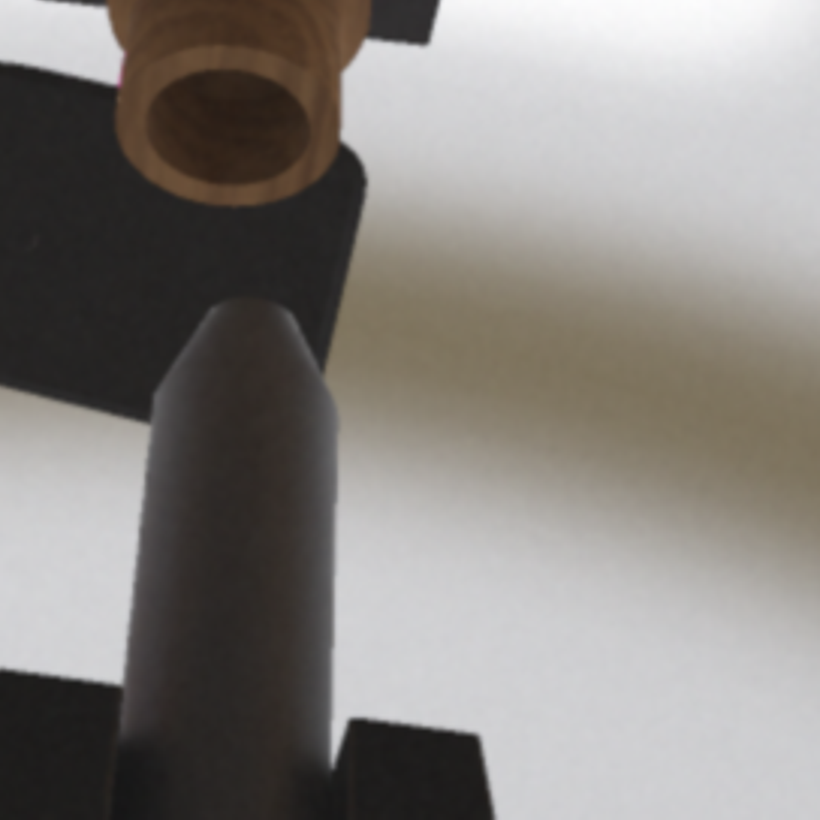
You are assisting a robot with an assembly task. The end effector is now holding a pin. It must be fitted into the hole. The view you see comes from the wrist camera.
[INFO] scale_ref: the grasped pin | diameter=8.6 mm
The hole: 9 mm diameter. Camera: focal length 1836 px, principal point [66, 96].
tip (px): [250, 326]
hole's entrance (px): [227, 129]
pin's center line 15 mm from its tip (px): [232, 600]
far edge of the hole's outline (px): [223, 185]
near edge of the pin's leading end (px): [253, 297]
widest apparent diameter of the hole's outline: 165 px
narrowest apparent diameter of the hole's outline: 116 px
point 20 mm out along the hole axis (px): [201, 430]
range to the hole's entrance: 10.1 cm
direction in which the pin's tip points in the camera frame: [0.12, -0.69, 0.71]
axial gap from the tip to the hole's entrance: 14.2 mm
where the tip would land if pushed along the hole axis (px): [264, 121]
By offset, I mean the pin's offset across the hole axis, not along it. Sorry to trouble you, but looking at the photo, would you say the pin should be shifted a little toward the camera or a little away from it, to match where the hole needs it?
away
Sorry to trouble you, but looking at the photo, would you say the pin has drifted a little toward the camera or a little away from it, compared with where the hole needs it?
toward
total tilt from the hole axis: 0°
